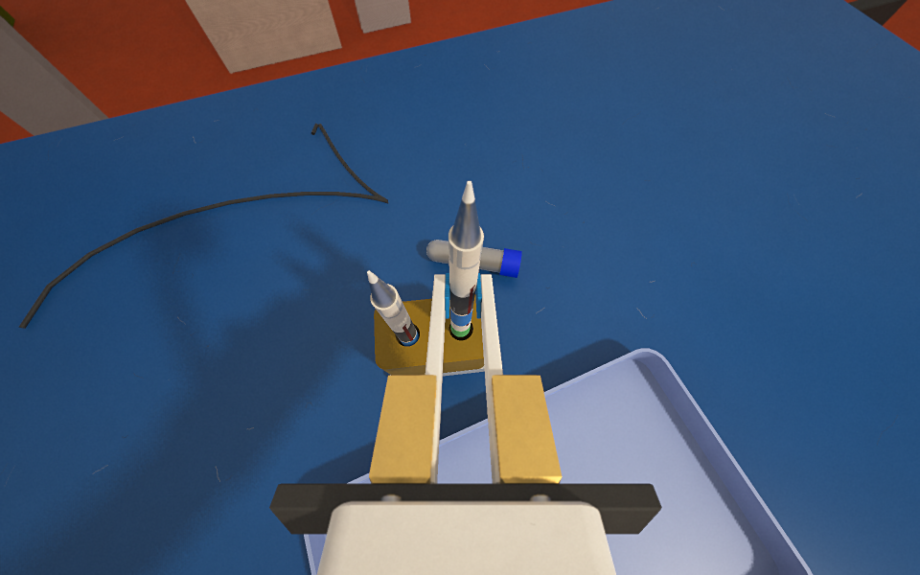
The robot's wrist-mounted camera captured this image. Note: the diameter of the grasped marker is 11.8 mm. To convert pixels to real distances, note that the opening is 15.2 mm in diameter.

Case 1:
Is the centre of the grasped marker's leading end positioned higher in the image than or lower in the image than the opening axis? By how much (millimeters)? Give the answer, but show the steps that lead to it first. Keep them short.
Leading end at [460, 328], opening at [461, 328]
Gap along the axis ≈ 0.4 mm
Pushed straight in, it lands at [460, 328]
Its miss has a component of 0.4 px toward the top of the picture
Scale that way ≈ 1.57 px/mm
Offset = 0.4 / 1.57 = 0.3 mm
Final answer: Higher, 0.3 mm
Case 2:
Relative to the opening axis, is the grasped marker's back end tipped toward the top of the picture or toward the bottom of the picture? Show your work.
Leading end at [460, 328]
50 mm back along its center line: [462, 300]
If it were straight, that would be at [460, 303]
The difference has a component of 3.7 px toward the top of the picture
At about 1.93 px/mm, that's 3.7 / 1.93 = 1.9 mm
Its back end leans asin(1.9 / 50) = 2° that way, so its leading end points toward the bottom of the picture
Final answer: Up
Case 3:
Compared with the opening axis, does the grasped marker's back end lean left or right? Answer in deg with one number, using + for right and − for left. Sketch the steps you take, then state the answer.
Leading end at [460, 328]
50 mm back along its center line: [462, 300]
If it were straight, that would be at [460, 303]
The difference has a component of 1.6 px right
At about 2.03 px/mm, that's 1.6 / 2.03 = 0.8 mm
Its back end leans asin(0.8 / 50) = 1° that way, so its leading end points left
Final answer: 1
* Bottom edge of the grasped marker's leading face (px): [460, 335]
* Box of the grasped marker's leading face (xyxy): [452, 320, 468, 335]
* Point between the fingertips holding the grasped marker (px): [462, 283]
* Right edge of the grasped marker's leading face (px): [468, 328]
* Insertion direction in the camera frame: [0.00, 0.35, 0.94]
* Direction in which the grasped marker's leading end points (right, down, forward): [-0.02, 0.38, 0.92]
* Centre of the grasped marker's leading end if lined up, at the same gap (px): [461, 328]
